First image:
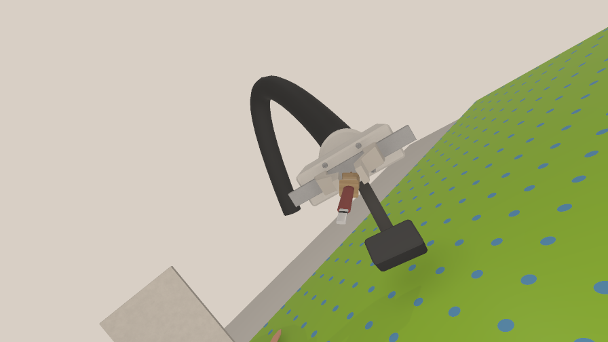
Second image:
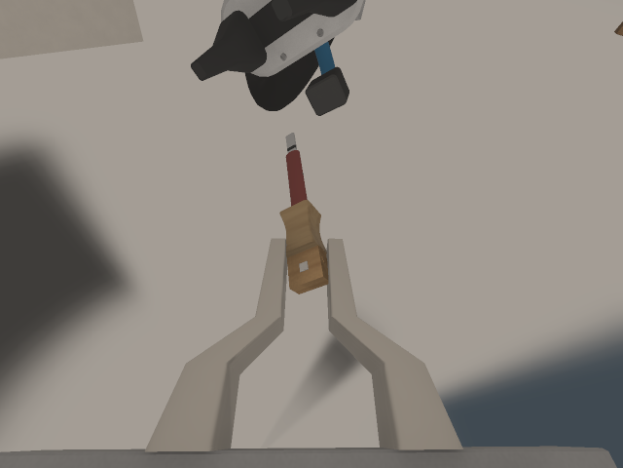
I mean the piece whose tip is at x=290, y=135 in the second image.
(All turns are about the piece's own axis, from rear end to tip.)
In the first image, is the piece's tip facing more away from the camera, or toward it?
toward
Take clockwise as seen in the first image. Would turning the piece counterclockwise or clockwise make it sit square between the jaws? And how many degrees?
29.8° counterclockwise
